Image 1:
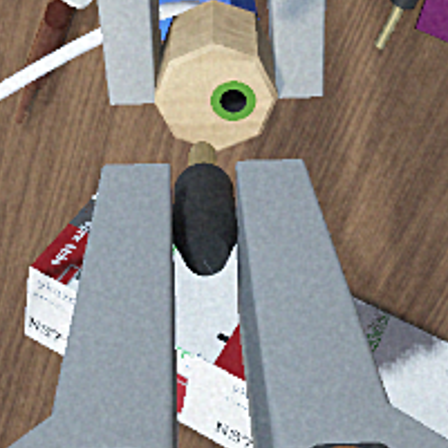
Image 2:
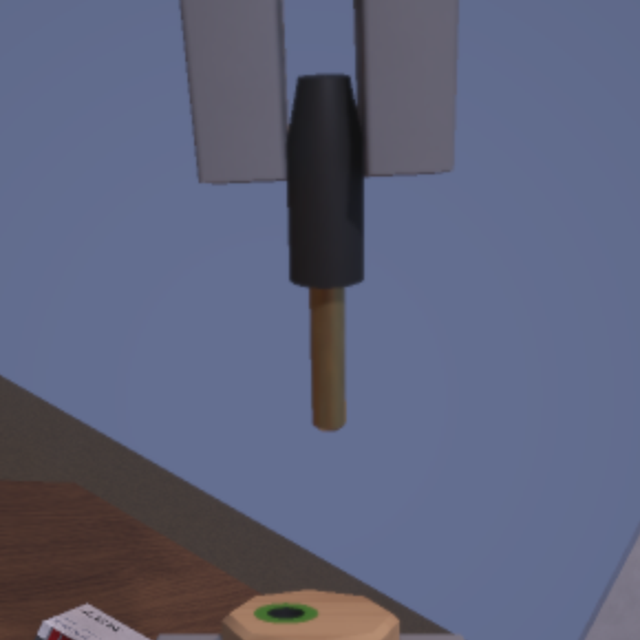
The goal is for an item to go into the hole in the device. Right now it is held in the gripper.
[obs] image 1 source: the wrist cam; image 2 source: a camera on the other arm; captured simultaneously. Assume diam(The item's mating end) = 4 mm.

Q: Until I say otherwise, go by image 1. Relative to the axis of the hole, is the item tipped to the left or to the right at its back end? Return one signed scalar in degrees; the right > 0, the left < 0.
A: 1
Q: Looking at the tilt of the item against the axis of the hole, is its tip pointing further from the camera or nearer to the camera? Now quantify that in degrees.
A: further, 16°
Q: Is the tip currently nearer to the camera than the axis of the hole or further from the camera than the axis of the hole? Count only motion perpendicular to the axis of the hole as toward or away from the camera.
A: nearer
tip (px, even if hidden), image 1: [202, 152]
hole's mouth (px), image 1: [233, 101]
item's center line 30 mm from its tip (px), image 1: [204, 224]
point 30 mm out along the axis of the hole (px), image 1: [237, 202]
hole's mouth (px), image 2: [285, 613]
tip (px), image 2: [329, 427]
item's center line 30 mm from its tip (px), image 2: [325, 169]
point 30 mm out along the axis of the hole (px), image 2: [285, 374]
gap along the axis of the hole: 24.2 mm
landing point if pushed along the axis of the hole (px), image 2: [328, 627]
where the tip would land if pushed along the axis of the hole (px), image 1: [203, 76]
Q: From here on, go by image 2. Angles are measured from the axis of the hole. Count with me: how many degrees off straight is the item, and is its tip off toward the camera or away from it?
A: 16 degrees, away from the camera.
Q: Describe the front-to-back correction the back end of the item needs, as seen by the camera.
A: Leaning away from the camera
